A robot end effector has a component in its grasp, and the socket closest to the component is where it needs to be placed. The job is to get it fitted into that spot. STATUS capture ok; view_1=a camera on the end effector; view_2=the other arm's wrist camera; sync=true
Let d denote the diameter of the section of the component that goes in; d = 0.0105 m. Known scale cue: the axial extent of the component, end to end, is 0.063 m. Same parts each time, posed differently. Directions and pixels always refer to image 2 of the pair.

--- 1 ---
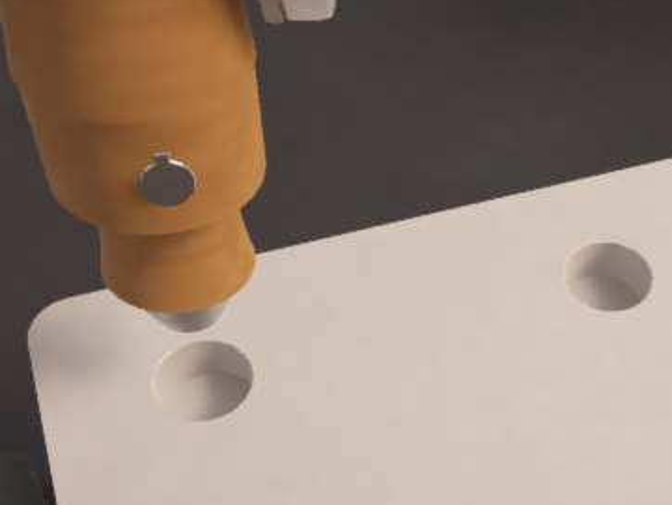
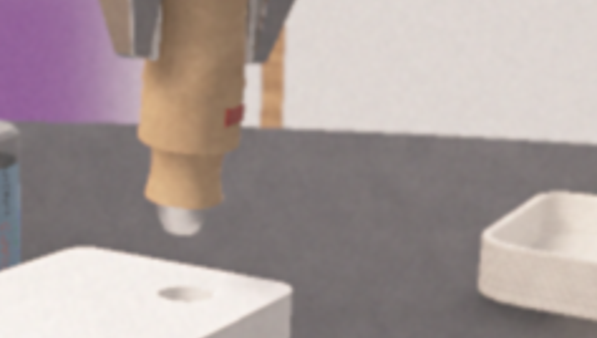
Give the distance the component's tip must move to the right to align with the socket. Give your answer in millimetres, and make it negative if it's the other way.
1.2
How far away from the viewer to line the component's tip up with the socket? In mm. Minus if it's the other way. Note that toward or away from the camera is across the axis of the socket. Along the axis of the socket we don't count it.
0.8
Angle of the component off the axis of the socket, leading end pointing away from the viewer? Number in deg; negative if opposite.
8
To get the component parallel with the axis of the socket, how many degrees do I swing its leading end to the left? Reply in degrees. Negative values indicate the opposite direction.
-4
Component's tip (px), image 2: (181, 227)

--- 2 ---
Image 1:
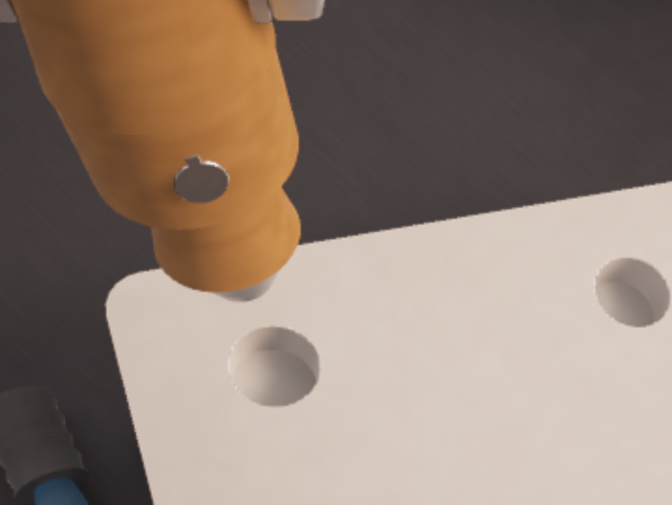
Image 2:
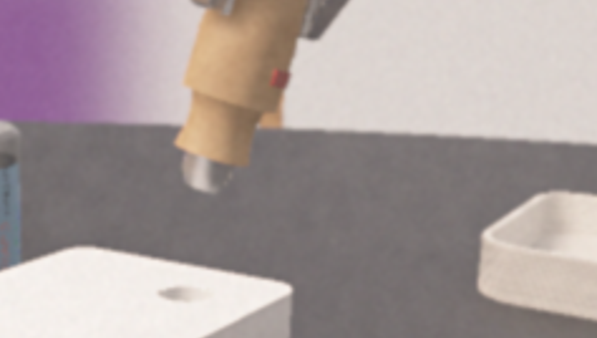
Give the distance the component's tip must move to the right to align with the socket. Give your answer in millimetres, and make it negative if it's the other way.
-2.9
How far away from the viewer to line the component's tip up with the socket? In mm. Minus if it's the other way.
-2.3
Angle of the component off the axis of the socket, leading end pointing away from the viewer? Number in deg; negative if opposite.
-2
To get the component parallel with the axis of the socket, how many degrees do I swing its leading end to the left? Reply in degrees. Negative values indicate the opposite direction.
-16
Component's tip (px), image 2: (201, 187)

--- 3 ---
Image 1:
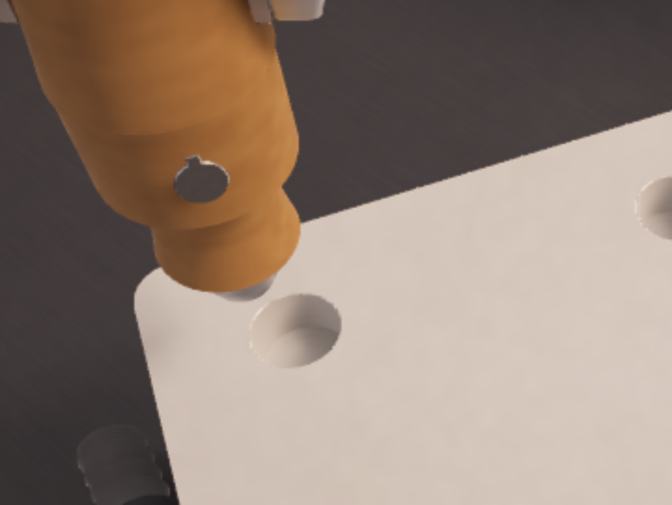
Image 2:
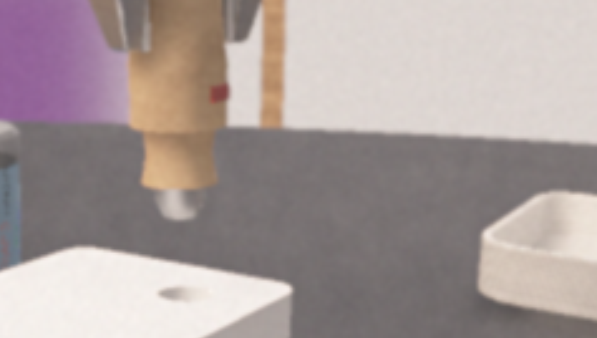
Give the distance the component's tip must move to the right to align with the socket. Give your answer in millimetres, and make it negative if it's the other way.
1.5
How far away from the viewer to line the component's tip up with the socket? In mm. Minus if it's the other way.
-4.6
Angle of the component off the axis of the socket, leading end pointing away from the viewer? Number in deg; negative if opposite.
1
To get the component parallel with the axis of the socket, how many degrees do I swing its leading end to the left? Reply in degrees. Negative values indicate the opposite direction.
2
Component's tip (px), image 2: (180, 214)

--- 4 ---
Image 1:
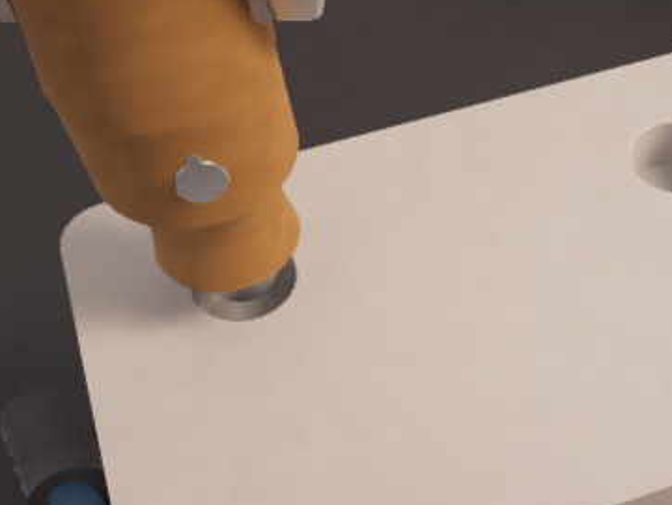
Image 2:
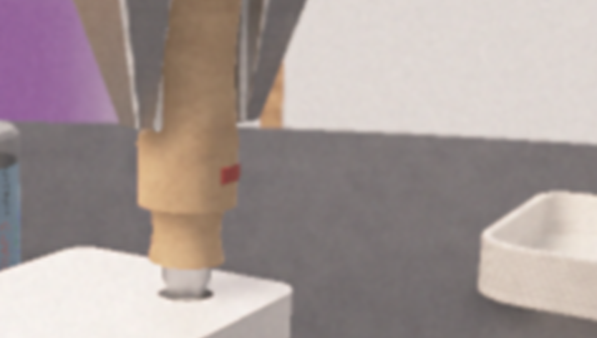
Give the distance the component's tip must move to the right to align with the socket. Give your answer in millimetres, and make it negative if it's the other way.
0.0
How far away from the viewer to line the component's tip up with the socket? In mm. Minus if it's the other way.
0.0
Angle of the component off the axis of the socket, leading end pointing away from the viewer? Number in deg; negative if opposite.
0
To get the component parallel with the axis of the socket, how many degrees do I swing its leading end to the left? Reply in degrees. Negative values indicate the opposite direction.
0
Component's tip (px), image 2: (185, 292)

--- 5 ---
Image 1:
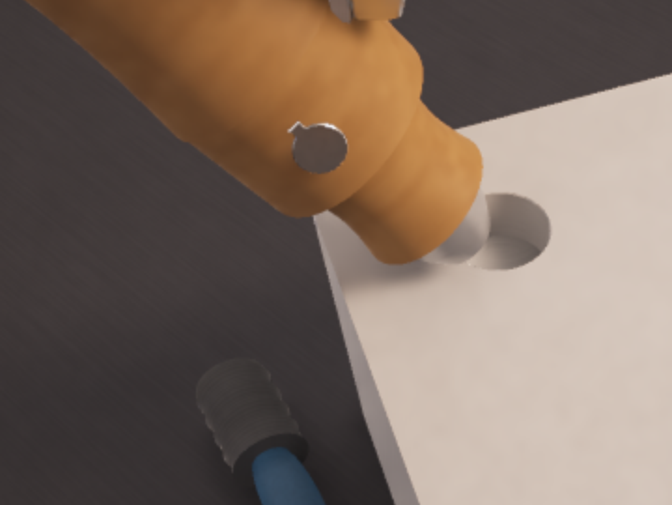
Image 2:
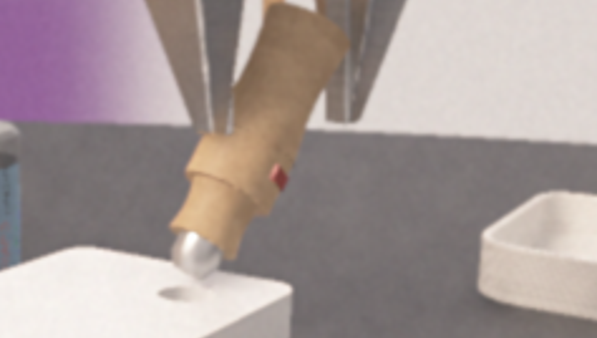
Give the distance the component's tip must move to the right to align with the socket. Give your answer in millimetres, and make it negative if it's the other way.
-0.3
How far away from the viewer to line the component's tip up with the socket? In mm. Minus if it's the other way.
-5.3
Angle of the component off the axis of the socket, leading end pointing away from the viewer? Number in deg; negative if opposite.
-25
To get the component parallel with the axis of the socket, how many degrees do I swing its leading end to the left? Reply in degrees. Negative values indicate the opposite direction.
-25
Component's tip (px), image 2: (187, 272)

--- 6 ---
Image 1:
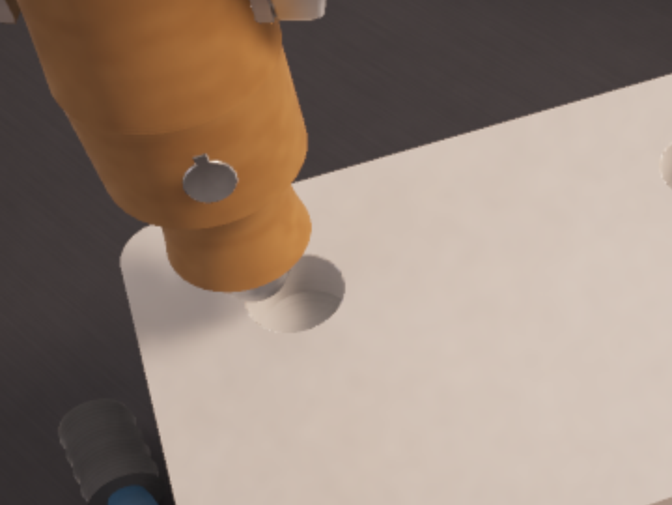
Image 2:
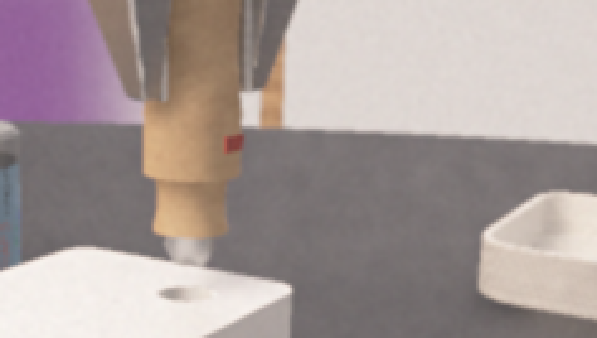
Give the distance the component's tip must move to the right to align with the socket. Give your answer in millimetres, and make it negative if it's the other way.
-0.8
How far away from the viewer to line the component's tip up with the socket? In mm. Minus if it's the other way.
-3.8
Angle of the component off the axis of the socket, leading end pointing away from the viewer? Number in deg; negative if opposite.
0
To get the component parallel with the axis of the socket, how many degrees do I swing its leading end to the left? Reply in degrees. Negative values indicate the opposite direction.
0
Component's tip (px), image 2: (189, 262)
